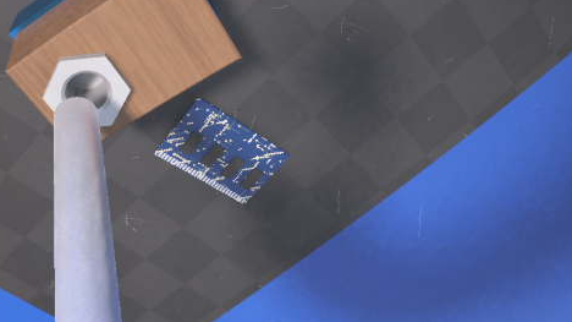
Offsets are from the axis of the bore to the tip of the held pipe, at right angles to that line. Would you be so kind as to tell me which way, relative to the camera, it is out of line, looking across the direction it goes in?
Away from the camera
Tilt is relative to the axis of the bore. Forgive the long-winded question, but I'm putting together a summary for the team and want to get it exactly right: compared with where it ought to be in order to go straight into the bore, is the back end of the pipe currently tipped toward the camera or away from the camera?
Away
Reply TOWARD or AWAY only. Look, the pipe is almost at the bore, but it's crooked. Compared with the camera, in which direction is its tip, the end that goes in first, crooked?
TOWARD
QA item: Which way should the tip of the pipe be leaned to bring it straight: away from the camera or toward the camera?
The tip should be leaned 6° away from the camera.
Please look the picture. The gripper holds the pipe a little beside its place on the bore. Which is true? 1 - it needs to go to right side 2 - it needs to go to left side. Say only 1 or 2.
1
